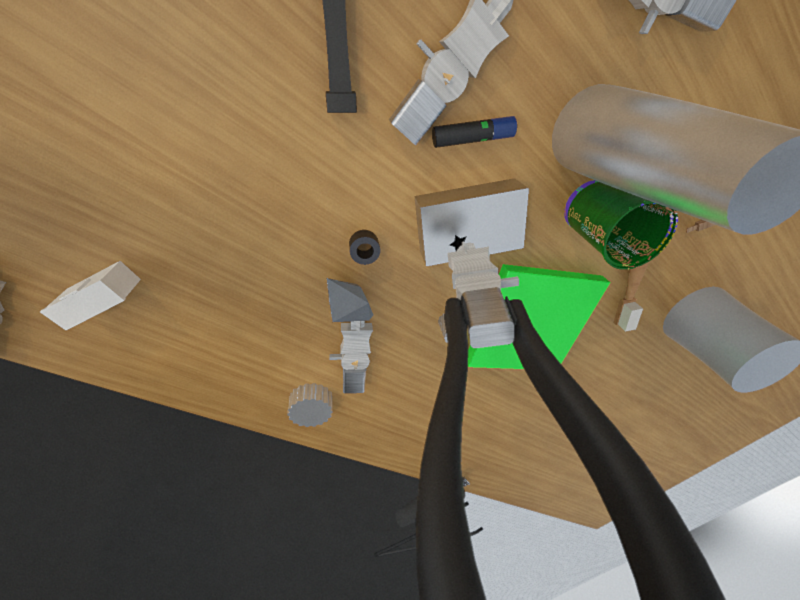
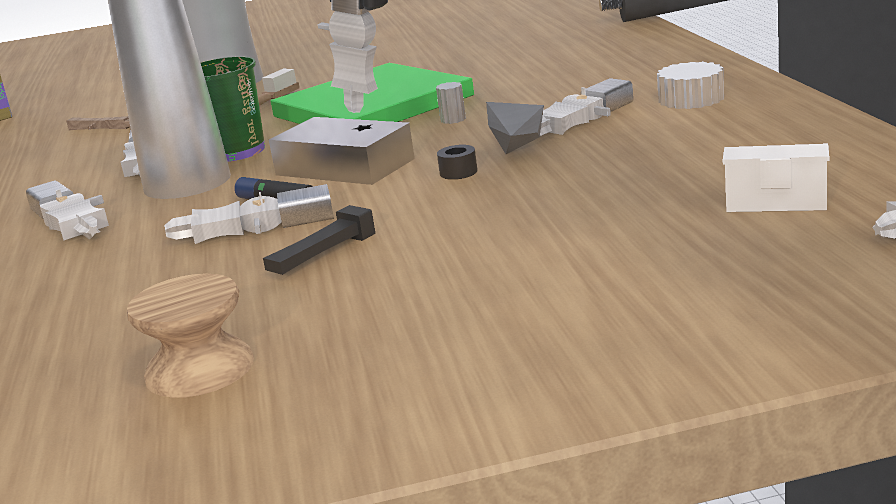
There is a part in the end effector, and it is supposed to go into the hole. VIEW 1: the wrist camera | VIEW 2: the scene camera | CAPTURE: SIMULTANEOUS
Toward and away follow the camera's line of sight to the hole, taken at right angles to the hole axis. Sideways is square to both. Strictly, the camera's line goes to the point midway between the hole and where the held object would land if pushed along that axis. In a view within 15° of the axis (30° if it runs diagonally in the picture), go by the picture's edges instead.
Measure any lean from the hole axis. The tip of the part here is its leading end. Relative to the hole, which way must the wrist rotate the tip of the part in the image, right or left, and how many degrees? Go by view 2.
Right, 7.4 degrees
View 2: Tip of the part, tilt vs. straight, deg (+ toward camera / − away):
-5.2°
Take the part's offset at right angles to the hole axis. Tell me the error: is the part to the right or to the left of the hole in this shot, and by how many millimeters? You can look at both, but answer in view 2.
To the left, 2.6 millimeters
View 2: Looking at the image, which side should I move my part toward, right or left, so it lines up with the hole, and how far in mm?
Right, 2.6 mm
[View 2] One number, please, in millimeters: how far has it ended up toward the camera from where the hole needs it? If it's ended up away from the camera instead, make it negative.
+1.6 mm
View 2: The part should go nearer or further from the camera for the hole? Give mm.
Further, 1.6 mm.
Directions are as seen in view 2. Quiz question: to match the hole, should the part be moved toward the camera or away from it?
Away from it
